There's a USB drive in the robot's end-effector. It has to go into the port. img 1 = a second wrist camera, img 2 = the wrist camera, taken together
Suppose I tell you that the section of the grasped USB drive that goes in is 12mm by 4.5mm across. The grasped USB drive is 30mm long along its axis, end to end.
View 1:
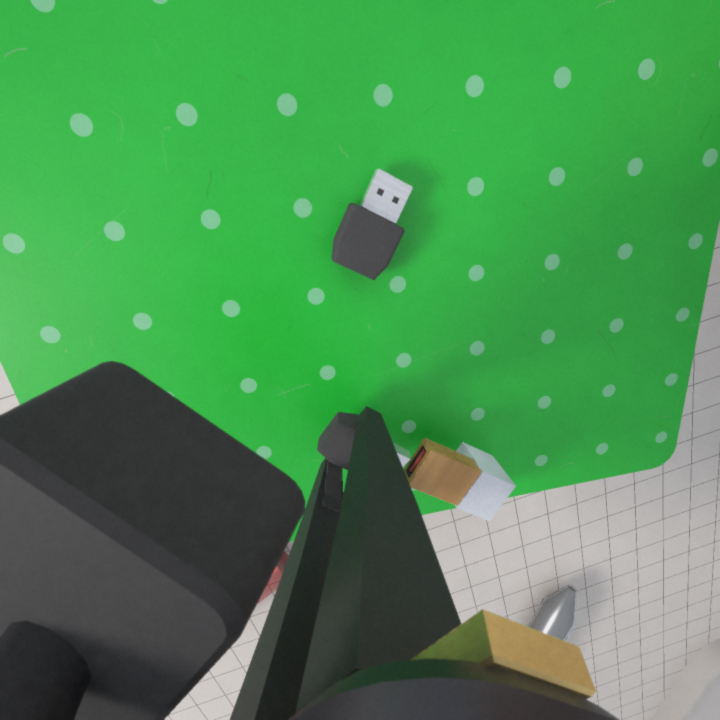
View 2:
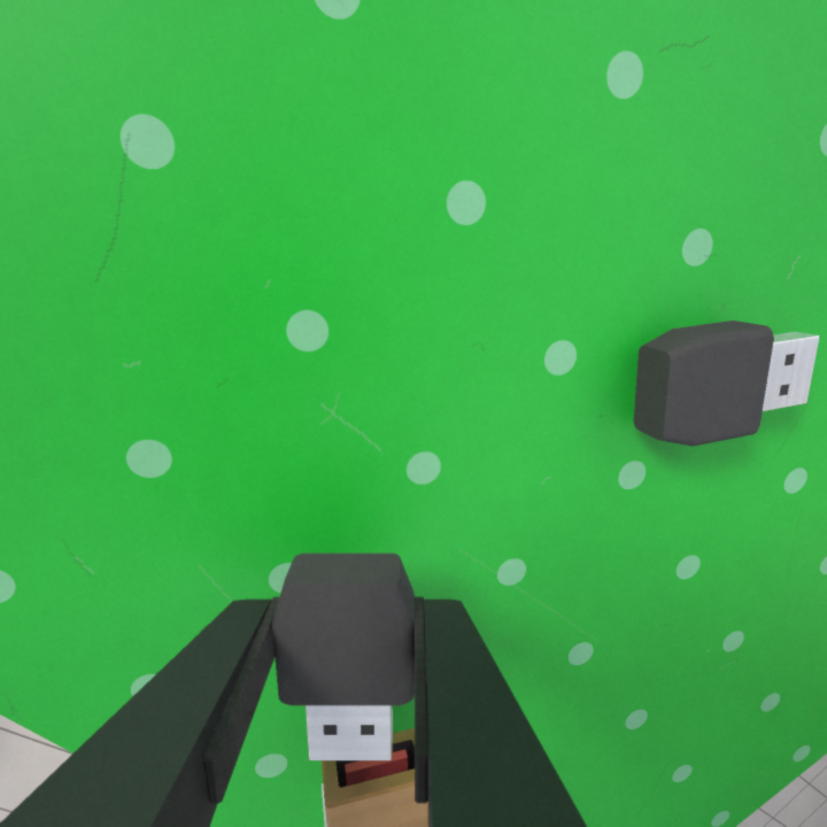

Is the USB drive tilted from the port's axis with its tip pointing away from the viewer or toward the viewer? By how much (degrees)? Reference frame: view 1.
Toward, 2 degrees

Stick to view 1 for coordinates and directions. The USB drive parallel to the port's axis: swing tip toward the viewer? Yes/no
No

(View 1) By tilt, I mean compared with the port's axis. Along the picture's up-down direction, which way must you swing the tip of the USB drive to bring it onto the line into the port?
Upward

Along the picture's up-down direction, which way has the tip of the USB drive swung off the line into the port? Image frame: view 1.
Downward

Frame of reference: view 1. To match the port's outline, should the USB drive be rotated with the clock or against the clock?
against

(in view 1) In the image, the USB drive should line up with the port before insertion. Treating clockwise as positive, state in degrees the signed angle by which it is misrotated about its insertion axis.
+14°

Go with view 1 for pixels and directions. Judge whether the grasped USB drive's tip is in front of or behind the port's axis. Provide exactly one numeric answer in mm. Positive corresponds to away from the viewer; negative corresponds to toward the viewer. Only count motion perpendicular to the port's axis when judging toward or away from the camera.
2

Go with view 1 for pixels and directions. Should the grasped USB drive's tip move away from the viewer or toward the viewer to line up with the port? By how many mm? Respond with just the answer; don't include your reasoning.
Toward, 2 mm

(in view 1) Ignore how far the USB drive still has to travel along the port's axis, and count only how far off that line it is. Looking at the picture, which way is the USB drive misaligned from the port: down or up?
Down

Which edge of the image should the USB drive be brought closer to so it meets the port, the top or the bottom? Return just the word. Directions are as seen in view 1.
top
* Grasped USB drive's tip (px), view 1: (400, 465)
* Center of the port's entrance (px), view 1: (415, 461)
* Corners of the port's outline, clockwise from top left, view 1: (422, 444), (426, 451), (408, 478), (405, 470)
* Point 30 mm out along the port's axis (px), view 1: (344, 431)
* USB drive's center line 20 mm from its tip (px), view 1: (353, 443)
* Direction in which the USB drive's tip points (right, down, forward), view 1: [0.85, 0.45, 0.26]
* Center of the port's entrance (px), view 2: (377, 762)
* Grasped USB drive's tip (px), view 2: (352, 747)
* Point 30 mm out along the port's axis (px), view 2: (370, 600)
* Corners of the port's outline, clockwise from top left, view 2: (335, 757), (412, 739), (420, 767), (338, 788)
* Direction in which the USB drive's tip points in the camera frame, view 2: [0.00, 0.97, 0.26]
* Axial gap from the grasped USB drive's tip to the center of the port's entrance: 4 mm
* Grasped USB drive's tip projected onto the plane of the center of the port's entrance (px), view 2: (353, 768)
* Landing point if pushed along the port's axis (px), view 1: (410, 469)
